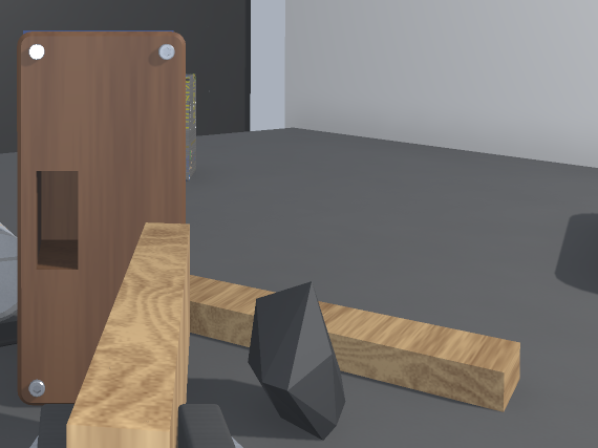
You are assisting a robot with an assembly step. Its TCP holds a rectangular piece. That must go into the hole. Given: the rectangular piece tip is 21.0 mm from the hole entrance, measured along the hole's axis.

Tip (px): (167, 277)
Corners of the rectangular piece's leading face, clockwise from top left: (145, 222), (189, 224), (189, 332), (145, 330)
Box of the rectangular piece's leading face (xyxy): [145, 222, 189, 332]
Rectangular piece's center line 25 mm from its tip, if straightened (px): (180, 312)
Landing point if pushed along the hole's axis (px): (159, 253)
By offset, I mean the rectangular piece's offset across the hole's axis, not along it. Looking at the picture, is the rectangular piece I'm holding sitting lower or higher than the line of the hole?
lower
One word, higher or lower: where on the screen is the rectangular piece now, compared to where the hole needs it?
lower
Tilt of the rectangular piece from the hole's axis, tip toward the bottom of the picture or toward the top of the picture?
Down
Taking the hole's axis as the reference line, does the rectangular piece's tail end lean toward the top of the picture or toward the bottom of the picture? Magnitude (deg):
3° up
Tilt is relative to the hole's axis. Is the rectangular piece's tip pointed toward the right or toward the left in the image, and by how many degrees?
Toward the right, 9°
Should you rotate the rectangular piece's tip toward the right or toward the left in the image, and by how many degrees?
Toward the left, 9°
